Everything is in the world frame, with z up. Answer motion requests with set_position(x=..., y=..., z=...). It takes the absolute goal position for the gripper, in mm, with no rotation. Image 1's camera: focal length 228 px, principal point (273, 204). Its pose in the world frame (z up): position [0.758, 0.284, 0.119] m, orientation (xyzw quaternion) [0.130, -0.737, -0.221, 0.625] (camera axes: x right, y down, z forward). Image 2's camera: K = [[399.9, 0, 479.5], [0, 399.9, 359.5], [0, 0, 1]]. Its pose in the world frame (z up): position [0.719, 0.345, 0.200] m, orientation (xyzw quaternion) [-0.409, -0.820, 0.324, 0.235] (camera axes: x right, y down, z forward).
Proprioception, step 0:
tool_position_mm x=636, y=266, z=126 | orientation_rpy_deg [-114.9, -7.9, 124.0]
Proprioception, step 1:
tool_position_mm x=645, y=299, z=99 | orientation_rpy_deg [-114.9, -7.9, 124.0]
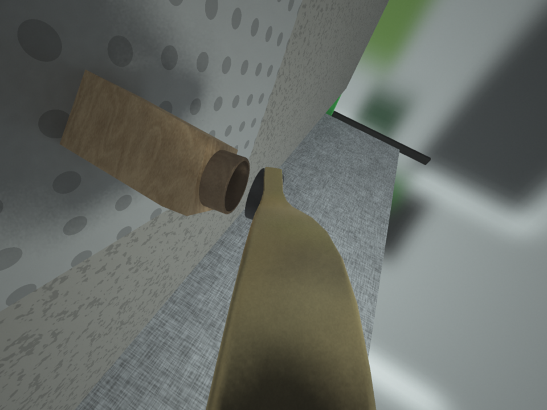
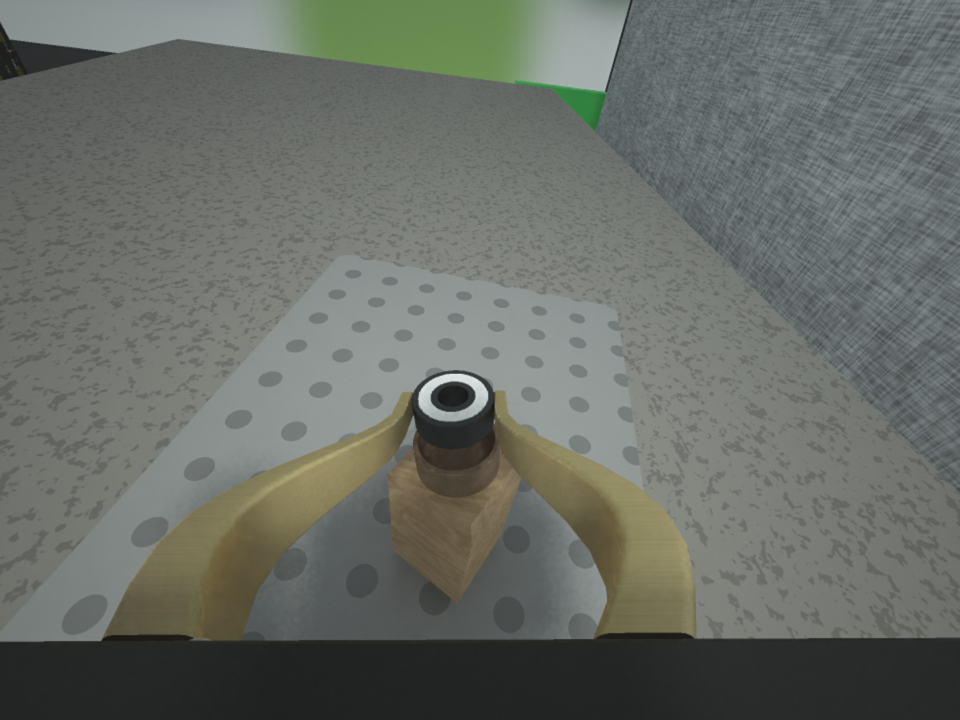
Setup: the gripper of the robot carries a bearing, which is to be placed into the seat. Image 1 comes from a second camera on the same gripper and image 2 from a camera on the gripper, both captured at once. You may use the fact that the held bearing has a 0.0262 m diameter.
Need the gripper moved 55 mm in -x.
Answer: set_position(x=590, y=299, z=99)
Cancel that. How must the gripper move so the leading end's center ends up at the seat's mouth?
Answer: set_position(x=645, y=301, z=89)
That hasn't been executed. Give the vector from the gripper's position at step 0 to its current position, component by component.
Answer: x=9, y=33, z=-27
